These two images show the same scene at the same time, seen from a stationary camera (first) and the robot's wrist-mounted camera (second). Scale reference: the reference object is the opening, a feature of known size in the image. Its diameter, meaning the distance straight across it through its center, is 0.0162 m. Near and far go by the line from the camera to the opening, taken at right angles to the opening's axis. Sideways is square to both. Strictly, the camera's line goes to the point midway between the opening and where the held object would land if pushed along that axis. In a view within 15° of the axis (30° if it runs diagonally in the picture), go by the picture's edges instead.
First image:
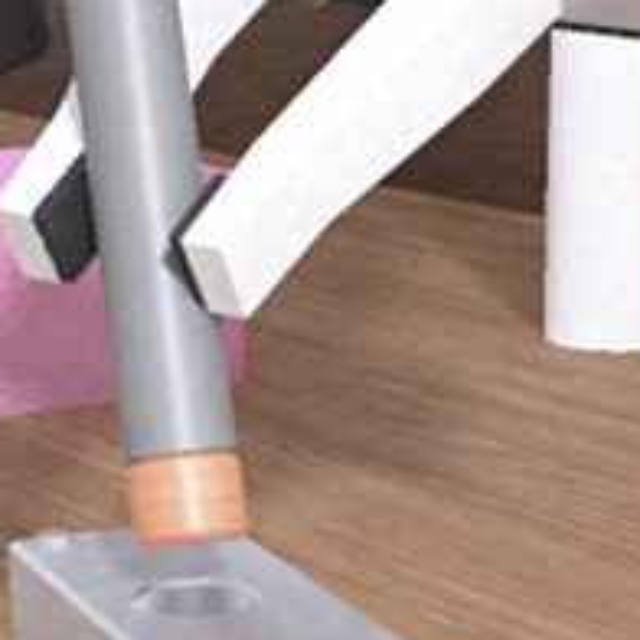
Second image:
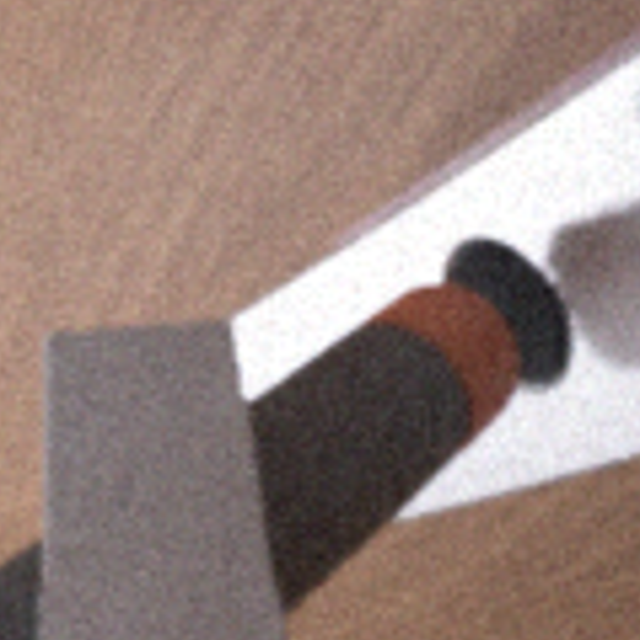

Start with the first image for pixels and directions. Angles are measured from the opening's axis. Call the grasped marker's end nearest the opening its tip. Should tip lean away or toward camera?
away

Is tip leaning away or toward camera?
toward

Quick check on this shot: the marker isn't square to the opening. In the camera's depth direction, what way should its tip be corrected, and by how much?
Away from the camera, 20°

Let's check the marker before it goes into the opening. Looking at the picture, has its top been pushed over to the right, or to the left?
Left
